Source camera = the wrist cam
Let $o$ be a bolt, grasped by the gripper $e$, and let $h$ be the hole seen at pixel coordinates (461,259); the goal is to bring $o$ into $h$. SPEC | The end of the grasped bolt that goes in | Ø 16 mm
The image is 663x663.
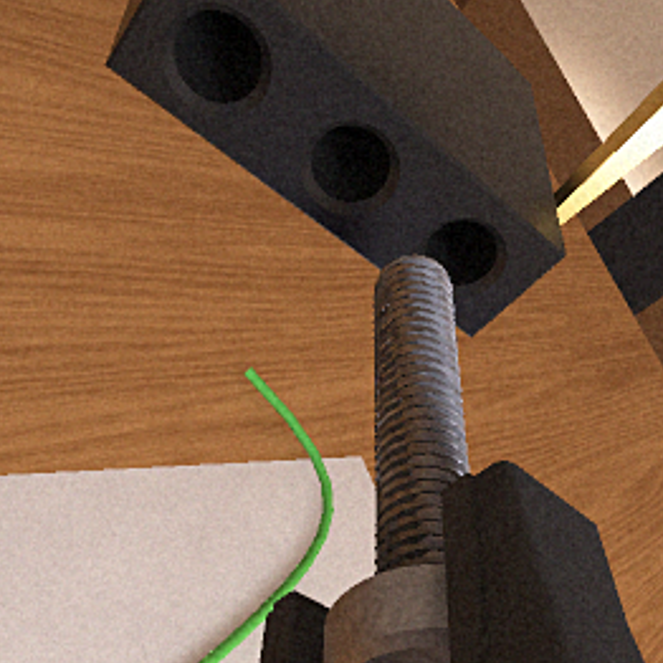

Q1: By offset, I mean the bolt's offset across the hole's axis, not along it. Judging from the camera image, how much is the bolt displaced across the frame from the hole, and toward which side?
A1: 10.8 mm toward the left
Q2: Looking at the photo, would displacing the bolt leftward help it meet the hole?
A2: No
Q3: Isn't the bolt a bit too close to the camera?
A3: Yes
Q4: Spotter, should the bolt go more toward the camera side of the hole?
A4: No
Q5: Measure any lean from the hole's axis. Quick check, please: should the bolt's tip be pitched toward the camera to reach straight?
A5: Yes
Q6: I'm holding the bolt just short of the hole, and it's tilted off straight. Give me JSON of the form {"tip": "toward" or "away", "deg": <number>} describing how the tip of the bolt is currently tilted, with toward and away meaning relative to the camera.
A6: {"tip": "away", "deg": 2}
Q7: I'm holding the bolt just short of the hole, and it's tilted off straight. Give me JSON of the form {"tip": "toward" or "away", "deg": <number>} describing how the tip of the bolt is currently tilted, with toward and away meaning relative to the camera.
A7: {"tip": "away", "deg": 2}
